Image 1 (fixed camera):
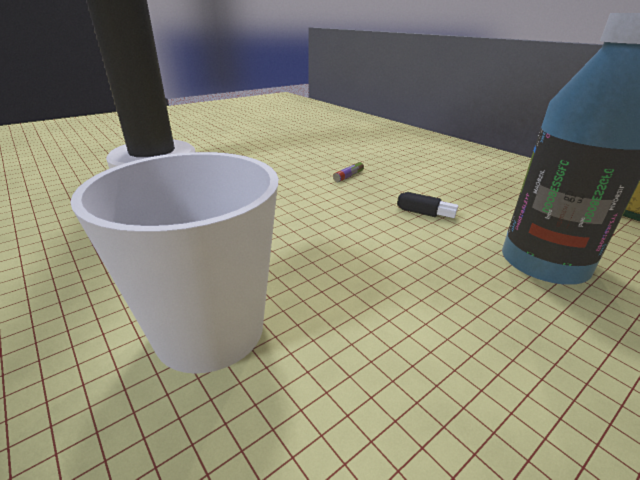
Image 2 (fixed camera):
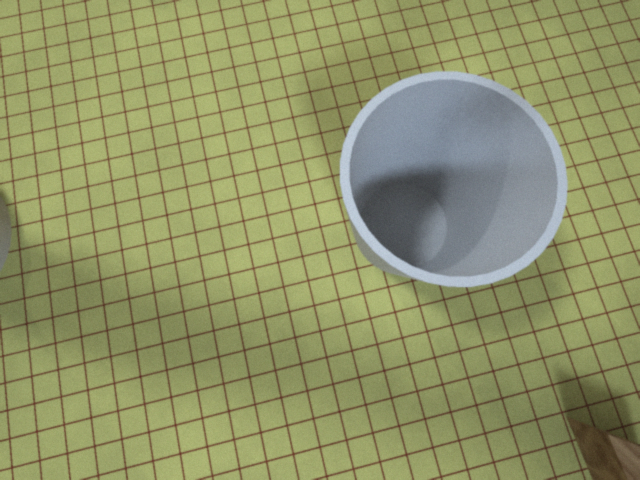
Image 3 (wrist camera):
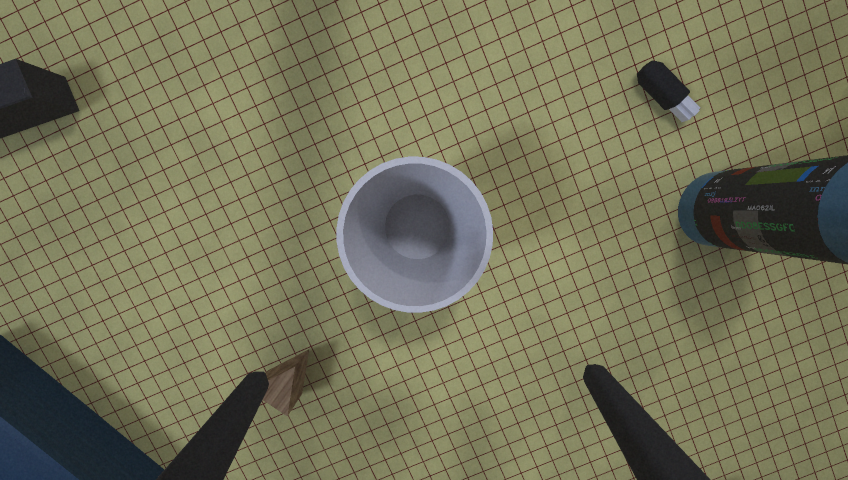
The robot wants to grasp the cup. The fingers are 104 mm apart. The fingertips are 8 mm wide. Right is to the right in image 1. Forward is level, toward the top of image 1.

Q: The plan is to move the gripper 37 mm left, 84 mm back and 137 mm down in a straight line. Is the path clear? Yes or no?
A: No
